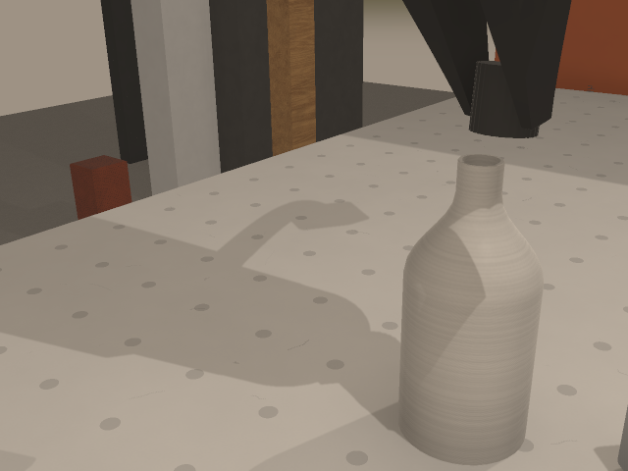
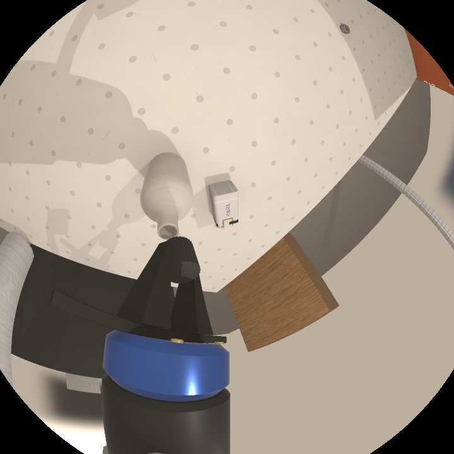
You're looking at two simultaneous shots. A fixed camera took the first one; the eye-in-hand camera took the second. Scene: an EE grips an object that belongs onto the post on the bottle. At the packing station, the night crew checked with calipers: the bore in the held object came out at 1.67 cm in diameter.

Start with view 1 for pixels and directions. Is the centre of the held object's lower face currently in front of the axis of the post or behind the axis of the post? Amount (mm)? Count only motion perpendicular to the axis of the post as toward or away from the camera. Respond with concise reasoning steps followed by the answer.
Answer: View 1: leading end at (502, 132), post at (481, 159)
View 2: leading end at (177, 248), post at (168, 232)
Let g be the gap along the axis, d the offset away from view 1's camera, and s the offset to the right in view 1
s ≈ 6.3 mm
In view 1 it looks 9.3 mm out along the axis: 0.96 g + 0.27 d = 9.3
In view 2 it looks 11.5 mm out along the axis: 0.69 g - 0.72 d + 0.07 s = 11.5
Solving: g = 11.0 mm, d = -4.8 mm
Answer: In front, 4.8 mm
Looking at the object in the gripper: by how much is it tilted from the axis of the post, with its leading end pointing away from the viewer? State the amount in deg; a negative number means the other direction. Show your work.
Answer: Leading end at (502, 132)
10 mm back along its center line: (507, 101)
If it were straight, that would be at (505, 101)
The difference has a component of 0.5 px away from the viewer
At about 0.61 px/mm, that's 0.5 / 0.61 = 0.8 mm
Its rear end leans asin(0.8 / 10) = 5° that way, so its leading end points toward the viewer
Answer: -5
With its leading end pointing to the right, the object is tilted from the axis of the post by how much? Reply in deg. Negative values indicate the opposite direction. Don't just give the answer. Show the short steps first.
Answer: Leading end at (502, 132)
10 mm back along its center line: (507, 101)
If it were straight, that would be at (505, 101)
The difference has a component of 1.4 px to the right
At about 3.22 px/mm, that's 1.4 / 3.22 = 0.4 mm
Its rear end leans asin(0.4 / 10) = 2° that way, so its leading end points to the left
Answer: -2
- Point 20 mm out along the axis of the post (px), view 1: (485, 101)
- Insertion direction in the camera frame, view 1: [0.02, 0.93, 0.38]
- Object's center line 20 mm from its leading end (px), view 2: (182, 271)
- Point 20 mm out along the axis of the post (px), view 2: (169, 254)
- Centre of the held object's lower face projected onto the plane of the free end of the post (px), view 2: (176, 237)
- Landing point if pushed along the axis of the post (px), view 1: (500, 164)
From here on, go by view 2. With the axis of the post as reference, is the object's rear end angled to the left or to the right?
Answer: Right
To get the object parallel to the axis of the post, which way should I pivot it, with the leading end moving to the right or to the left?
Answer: Right
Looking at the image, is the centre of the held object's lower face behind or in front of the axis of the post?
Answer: Behind
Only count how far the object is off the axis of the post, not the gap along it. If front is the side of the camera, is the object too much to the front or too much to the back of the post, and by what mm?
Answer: Too much to the back, 5.6 mm.
